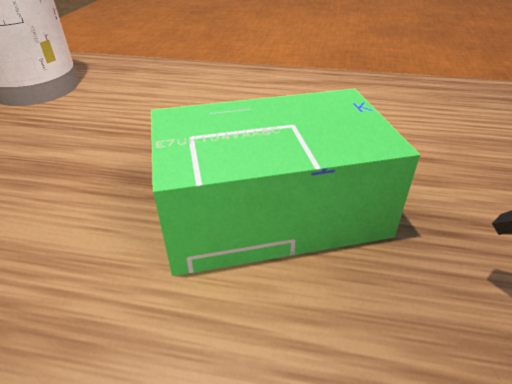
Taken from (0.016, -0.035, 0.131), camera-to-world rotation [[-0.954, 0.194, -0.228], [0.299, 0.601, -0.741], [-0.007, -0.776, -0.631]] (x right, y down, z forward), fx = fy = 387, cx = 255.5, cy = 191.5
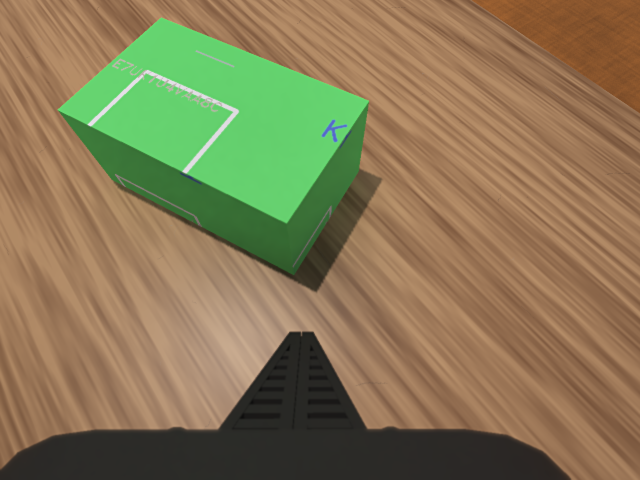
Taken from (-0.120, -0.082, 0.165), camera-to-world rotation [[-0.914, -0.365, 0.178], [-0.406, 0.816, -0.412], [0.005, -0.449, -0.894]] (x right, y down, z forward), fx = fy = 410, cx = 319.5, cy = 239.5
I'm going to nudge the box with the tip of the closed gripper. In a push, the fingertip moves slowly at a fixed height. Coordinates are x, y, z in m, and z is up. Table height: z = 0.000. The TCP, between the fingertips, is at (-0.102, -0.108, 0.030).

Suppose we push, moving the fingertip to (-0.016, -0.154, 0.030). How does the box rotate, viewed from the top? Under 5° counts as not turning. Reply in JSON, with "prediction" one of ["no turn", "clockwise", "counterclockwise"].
{"prediction": "clockwise"}

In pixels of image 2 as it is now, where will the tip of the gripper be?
(158, 153)

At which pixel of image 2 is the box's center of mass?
(226, 144)

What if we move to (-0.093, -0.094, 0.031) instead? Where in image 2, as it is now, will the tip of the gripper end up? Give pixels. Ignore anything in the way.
(257, 368)

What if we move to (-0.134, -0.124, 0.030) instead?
(409, 333)
